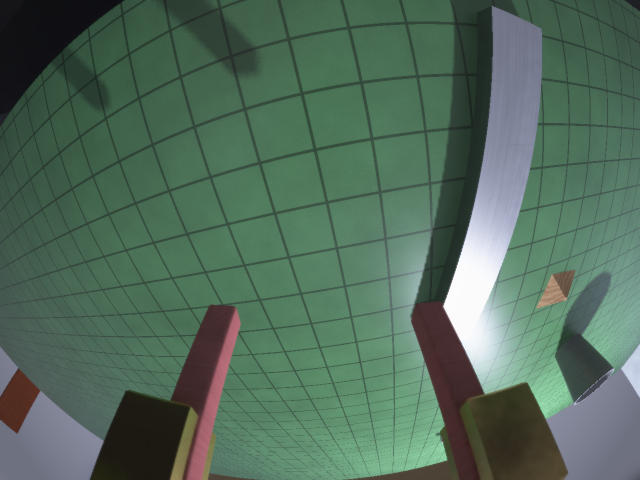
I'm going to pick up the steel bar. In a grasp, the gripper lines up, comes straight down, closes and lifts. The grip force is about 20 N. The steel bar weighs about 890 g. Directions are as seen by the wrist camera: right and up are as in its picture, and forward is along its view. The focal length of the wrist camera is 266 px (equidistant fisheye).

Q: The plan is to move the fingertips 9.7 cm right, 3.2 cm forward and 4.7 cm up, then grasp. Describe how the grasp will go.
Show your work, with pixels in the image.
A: Open fingertips: (444, 205) and (531, 209)
Their height above the table: 1.0 cm
Way in: clear.
The fingers overlap it by 0.5 cm from their tips.
Width at the pads: 3.5 cm
Once gripped, the pads press on it head-on.
Weight: about 890 g
Center of mass: (491, 204), 0.1 cm horizontally from the middle of where it's gripped
The pads can hold that.
Answer: It's held firmly, and lifts cleanly.
